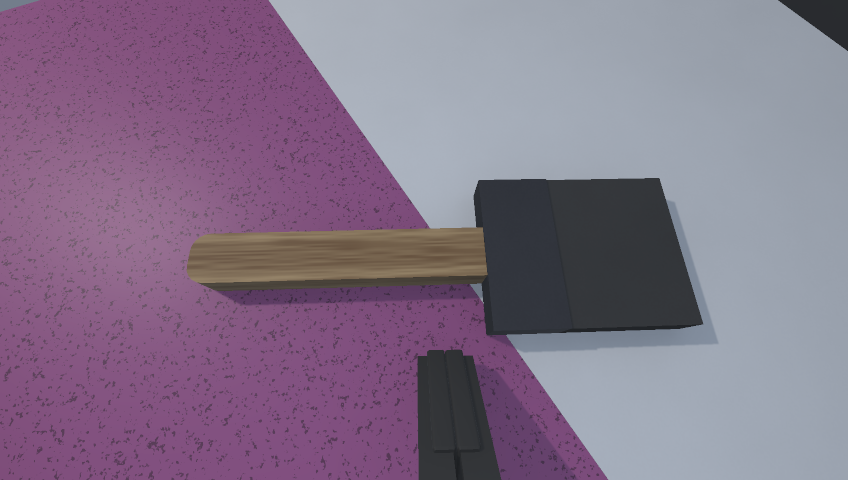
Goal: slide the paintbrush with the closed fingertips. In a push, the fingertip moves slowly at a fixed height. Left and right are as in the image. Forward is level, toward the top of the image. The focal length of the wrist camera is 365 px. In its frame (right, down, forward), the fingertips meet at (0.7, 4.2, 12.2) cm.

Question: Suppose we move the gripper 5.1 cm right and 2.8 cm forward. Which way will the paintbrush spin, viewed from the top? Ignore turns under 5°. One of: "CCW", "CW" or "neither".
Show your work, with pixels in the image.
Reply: The push goes from (444, 364) to (583, 285).
In the image, it goes mostly right.
The center of mass is at (493, 255).
The push's line passes below the center of mass.
Pushing right, below the center of mass, turns it counterclockwise.
Answer: CCW

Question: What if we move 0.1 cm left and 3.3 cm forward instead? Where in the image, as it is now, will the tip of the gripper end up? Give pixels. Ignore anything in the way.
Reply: (439, 269)

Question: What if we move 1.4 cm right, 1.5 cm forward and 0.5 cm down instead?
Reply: (480, 322)

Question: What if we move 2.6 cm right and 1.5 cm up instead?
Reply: (534, 363)
